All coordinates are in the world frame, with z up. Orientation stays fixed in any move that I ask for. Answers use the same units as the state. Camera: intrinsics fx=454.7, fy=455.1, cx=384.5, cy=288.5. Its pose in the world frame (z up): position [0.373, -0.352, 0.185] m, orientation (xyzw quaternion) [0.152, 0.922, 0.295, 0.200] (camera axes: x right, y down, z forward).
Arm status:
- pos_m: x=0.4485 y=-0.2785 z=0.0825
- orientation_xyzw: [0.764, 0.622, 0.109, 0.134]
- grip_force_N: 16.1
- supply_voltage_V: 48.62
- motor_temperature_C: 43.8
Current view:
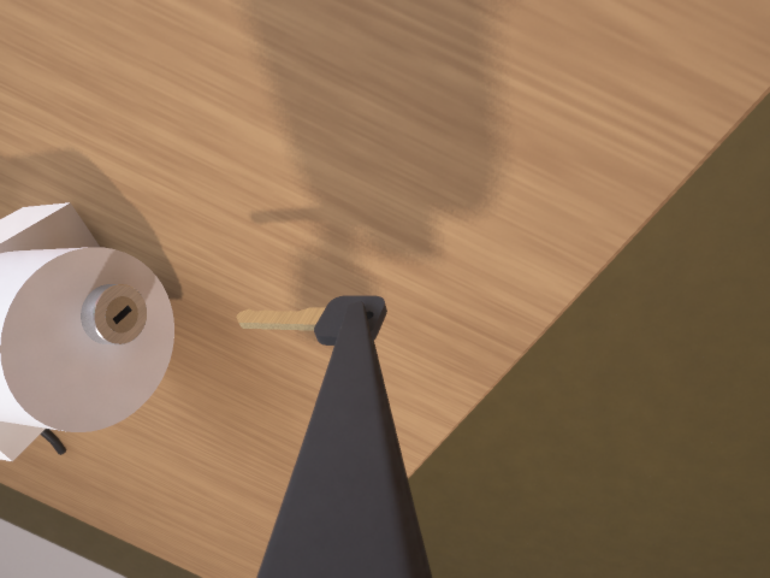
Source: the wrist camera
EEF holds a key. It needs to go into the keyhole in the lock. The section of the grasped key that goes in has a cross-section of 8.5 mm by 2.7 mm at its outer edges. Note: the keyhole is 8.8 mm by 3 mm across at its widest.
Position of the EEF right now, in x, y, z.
x=0.4485 y=-0.2785 z=0.0825
